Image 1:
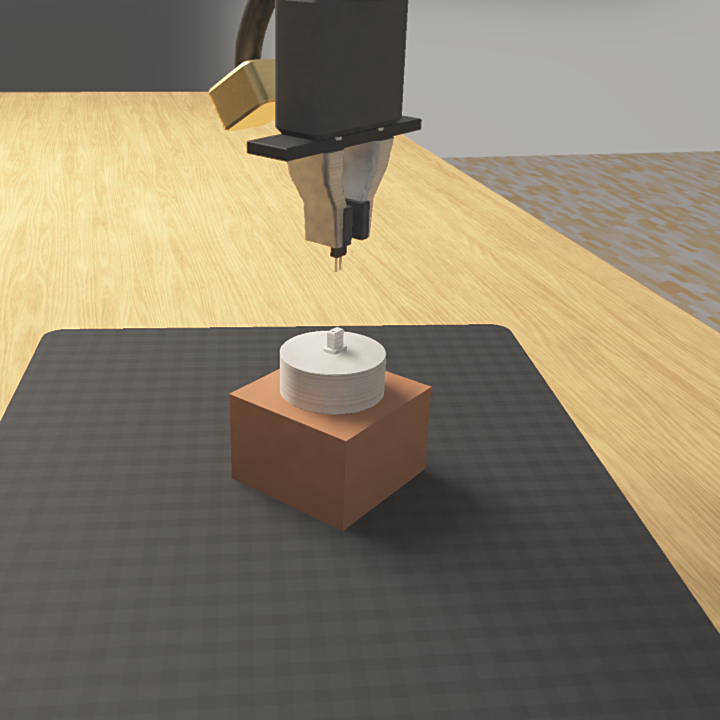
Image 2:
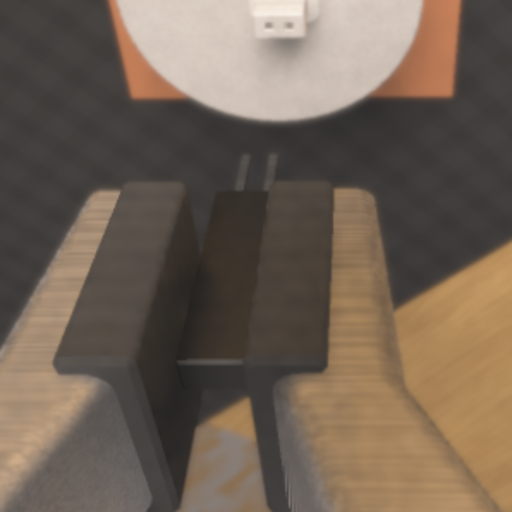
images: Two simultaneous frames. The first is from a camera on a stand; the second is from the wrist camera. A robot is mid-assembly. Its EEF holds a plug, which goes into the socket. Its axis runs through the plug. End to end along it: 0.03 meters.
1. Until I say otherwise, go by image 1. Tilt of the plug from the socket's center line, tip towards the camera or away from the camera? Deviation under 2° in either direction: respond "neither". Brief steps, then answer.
If it were straight, the plug would be seen about 71° from end-on
It's seen about 71° from end-on
Its back end leans 71 - 71 = 0°
=> neither

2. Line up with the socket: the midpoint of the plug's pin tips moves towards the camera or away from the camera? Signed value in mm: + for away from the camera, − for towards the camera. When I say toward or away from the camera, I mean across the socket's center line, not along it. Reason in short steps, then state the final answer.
Image 1: tip at [338, 271], socket at [335, 330]
Image 2: tip at [260, 156], socket at [278, 26]
Let g be the gap along the axis, d the offset away from image 1's camera, and s the offset to the right in image 1
s ≈ 0.4 mm
In image 1 it looks 30.5 mm out along the axis: 0.92 g + 0.39 d = 30.5
In image 2 it looks 16.9 mm out along the axis: 0.52 g - 0.65 d + 0.55 s = 16.9
Solving: g = 32.9 mm, d = 0.6 mm
=> -0.6

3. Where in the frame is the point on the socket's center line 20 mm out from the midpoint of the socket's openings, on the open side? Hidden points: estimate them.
[336, 295]

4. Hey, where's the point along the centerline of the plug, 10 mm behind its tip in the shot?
[338, 252]

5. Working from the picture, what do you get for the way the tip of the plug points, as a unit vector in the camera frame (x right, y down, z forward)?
[-0.04, 0.91, 0.42]

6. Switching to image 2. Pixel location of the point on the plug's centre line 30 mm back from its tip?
[222, 374]

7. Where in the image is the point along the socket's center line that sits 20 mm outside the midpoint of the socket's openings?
[265, 97]

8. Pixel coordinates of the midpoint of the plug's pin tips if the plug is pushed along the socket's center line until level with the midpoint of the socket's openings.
[282, 26]

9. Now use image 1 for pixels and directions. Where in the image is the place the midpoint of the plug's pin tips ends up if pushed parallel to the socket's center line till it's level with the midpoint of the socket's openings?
[336, 330]

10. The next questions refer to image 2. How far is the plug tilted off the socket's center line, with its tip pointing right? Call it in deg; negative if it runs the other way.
0
